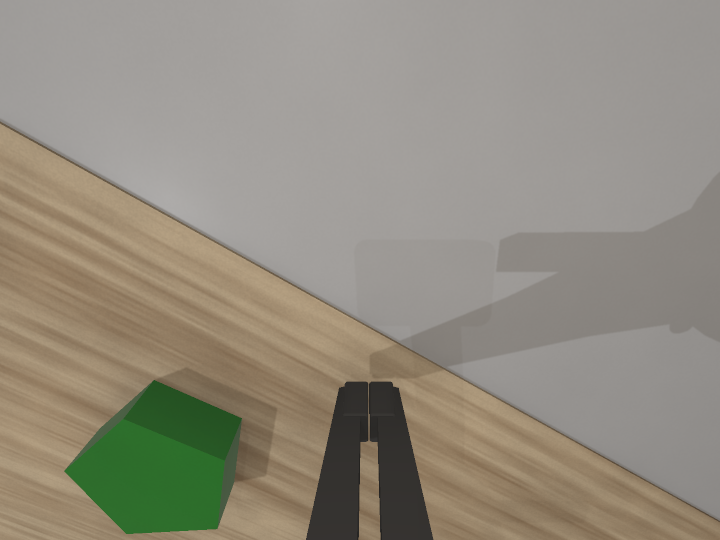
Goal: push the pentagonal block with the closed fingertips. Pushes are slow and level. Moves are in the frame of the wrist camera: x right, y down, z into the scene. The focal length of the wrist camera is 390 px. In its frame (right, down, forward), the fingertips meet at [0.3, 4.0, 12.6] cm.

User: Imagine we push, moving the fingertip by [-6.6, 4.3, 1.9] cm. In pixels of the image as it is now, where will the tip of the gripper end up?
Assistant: [190, 493]

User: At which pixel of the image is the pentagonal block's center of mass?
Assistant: [165, 462]

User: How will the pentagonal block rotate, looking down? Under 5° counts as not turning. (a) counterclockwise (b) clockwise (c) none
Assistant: b

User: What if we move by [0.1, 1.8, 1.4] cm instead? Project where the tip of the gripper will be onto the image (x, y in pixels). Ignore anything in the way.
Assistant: [371, 432]

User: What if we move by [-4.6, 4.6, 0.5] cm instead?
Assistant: [230, 525]
